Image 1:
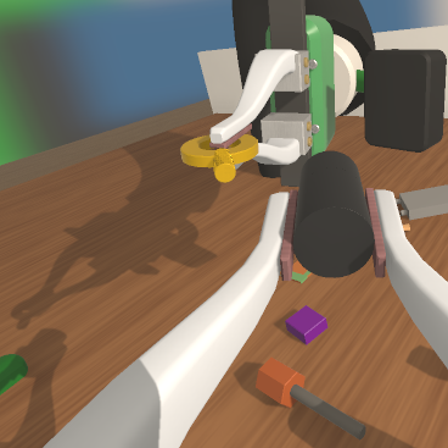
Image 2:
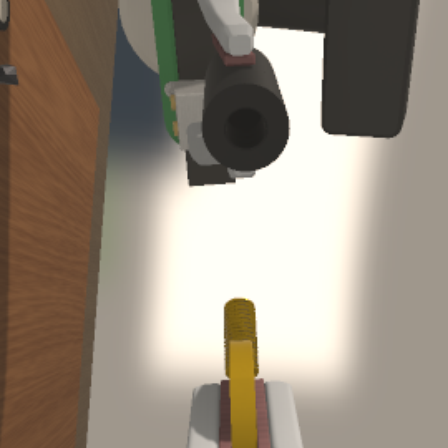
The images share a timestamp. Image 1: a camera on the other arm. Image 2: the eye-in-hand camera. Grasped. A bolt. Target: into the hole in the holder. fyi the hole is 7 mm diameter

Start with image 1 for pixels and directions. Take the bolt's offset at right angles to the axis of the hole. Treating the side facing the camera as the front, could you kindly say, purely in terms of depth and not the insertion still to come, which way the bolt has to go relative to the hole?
Toward the front
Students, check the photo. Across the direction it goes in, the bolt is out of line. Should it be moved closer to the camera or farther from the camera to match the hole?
Closer
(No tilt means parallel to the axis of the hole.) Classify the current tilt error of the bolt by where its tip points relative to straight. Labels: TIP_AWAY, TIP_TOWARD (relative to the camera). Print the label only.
TIP_TOWARD
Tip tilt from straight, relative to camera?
5° toward the camera.
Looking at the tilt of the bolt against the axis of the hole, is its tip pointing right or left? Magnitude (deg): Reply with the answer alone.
15 degrees right
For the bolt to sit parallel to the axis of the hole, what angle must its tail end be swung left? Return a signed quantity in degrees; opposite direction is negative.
-15
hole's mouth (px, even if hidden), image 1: (329,178)
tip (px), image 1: (225,173)
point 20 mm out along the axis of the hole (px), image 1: (328,152)
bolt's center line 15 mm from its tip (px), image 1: (222,156)
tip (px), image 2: (239,306)
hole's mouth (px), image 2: (246,129)
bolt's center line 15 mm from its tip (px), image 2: (242,375)
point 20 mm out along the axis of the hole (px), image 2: (251,176)
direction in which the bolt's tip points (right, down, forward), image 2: [-0.06, -0.80, 0.60]
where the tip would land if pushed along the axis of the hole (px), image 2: (237,272)
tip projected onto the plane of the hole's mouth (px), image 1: (215,191)
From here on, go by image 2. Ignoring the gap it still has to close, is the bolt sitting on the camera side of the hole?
No
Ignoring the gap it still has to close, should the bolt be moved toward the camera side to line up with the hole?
Yes
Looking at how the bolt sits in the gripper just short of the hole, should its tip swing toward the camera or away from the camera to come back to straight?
Its tip should swing 16° away from the camera.
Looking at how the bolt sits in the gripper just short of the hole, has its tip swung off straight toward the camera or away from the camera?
Its tip has swung 16° toward the camera.
